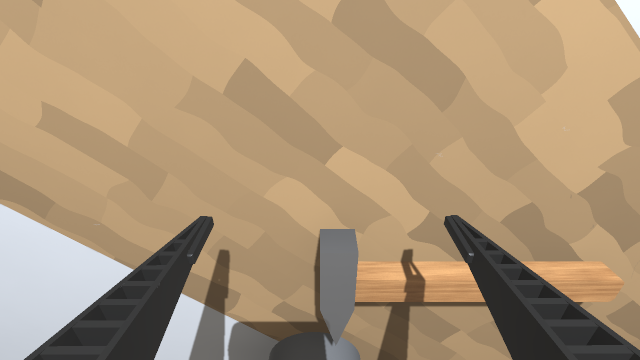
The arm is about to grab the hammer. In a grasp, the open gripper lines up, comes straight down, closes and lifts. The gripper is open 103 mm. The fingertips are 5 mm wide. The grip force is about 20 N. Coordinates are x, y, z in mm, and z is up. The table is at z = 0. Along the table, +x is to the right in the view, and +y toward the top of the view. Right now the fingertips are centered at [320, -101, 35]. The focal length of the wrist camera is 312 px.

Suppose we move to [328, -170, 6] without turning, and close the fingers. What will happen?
A finger hits the hammer on the way in.

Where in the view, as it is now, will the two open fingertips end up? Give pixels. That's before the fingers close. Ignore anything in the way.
[257, 281] and [419, 280]

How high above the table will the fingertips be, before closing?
6 mm
